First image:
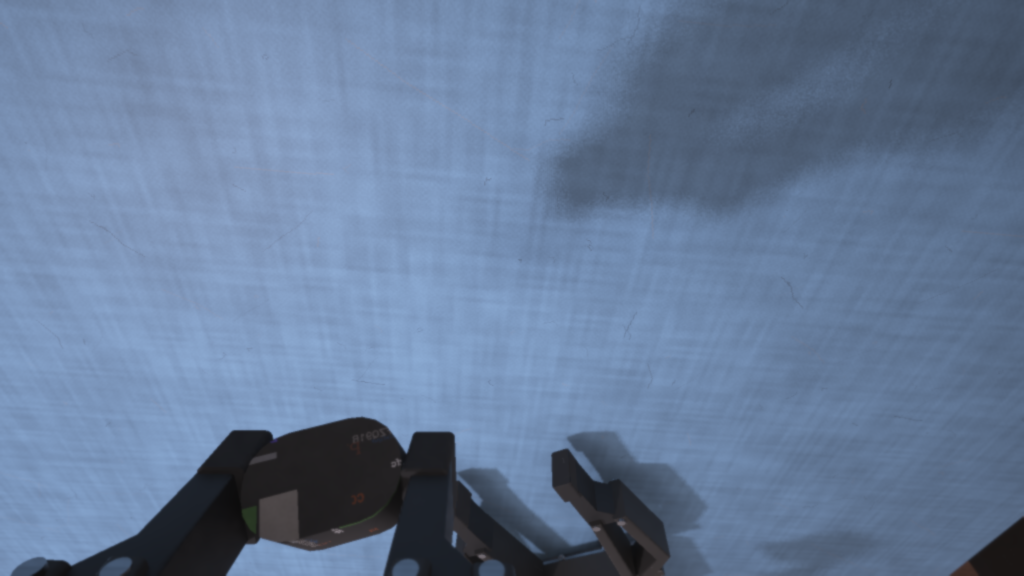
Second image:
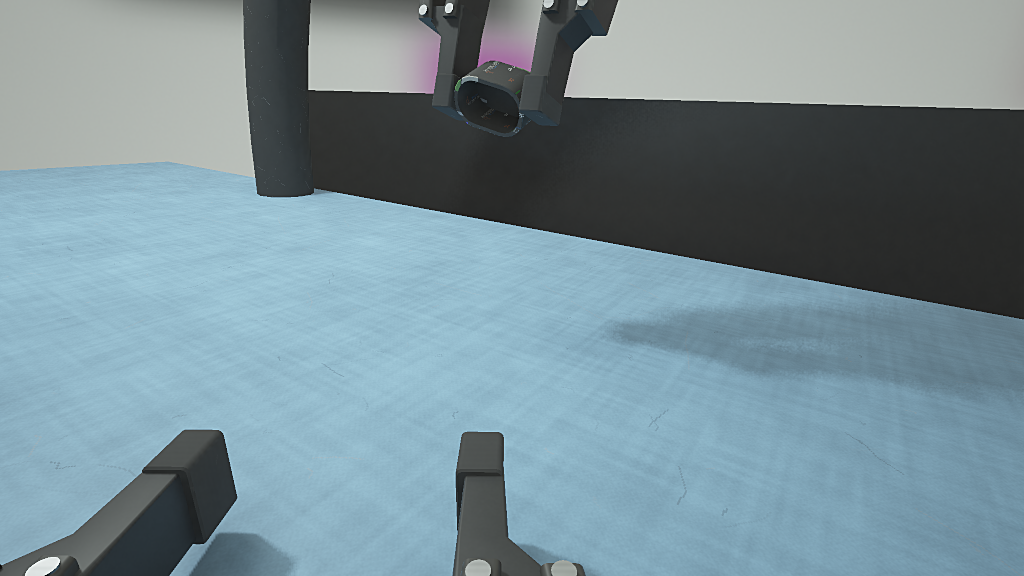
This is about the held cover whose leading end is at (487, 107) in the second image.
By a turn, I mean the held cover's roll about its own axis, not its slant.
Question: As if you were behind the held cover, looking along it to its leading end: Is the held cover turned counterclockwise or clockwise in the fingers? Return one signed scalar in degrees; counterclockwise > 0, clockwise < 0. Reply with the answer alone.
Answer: 15
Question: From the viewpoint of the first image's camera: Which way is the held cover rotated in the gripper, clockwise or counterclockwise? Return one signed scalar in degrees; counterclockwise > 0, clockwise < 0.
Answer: 15
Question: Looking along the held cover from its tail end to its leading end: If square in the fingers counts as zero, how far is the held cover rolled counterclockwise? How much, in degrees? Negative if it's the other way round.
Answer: 15
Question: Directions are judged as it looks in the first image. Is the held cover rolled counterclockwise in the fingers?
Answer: Yes
